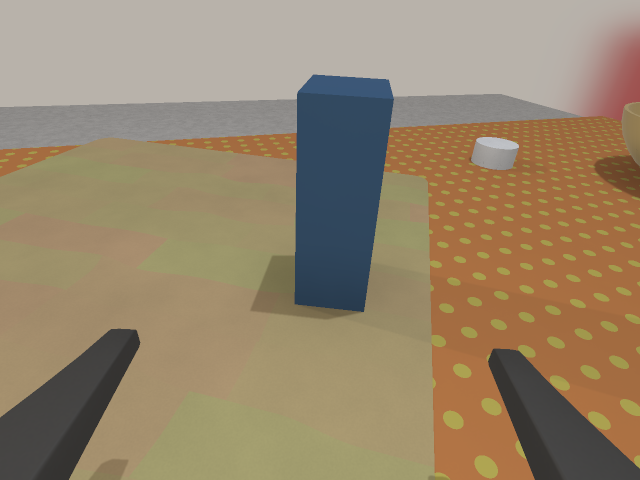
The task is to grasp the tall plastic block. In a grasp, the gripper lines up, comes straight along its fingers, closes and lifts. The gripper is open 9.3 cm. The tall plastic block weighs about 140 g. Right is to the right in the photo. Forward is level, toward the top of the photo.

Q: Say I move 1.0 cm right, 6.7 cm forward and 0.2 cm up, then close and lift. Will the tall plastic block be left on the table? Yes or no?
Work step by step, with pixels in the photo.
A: Open fingertips: [227, 214] and [452, 226]
Their height above the table: 5.2 cm
Way in: clear.
Between the pads: nothing. They close 0.3 cm short of it.
Answer: Yes
